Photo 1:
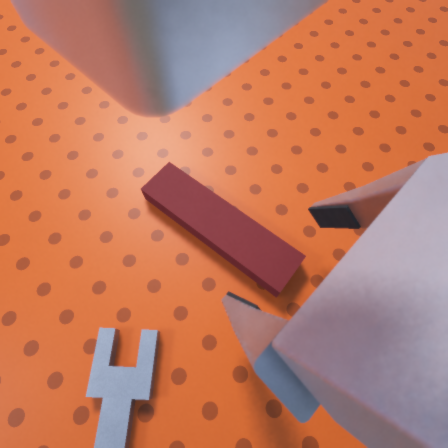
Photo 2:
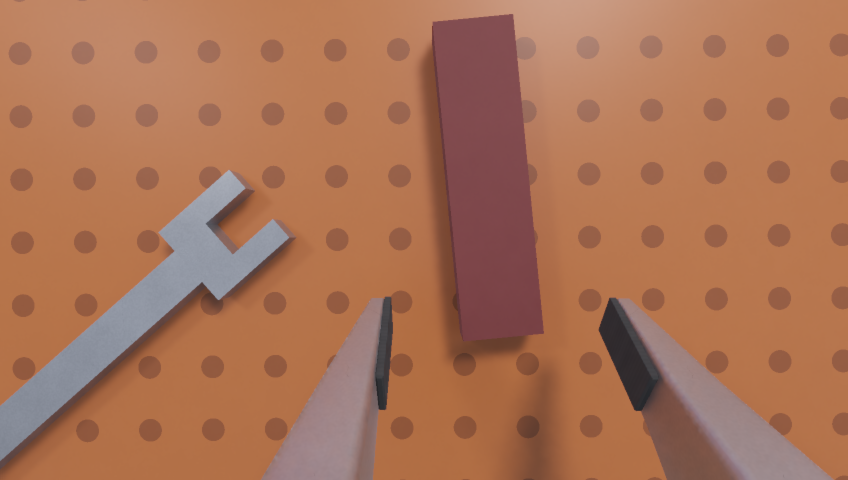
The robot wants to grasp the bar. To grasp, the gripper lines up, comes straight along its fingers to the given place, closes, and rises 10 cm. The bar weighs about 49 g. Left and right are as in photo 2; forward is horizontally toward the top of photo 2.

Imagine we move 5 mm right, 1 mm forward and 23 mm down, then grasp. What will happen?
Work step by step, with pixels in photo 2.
Open fingertips: (409, 298) and (590, 299)
Their height above the table: 11 mm
Way in: clear.
The fingers overlap it by 10 mm from their tips.
Width at the pads: 32 mm
Once gripped, the pads press on it about 10° from head-on.
Weight: about 49 g
Center of mass: (485, 180)
The pads can hold that.
Answer: It's held firmly, and lifts cleanly.

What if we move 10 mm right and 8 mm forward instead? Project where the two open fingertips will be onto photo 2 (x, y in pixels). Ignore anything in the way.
(423, 287) and (634, 287)

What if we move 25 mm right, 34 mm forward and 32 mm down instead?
(459, 215) and (631, 216)

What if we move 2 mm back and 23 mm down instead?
(397, 306) and (577, 307)
